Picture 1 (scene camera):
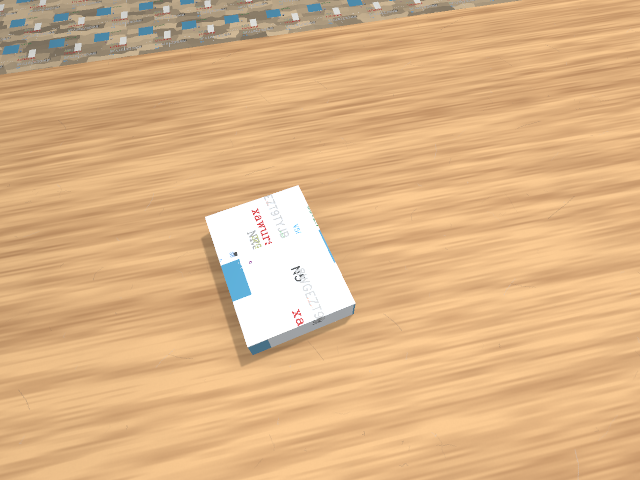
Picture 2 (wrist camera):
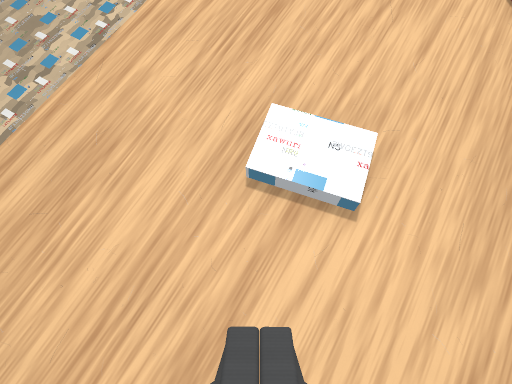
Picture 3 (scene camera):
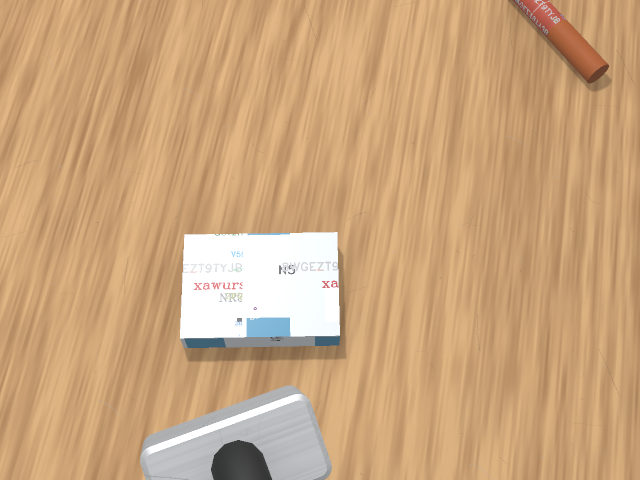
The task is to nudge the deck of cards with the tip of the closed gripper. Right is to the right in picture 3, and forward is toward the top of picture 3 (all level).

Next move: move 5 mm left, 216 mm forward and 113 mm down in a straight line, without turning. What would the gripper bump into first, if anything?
Nothing
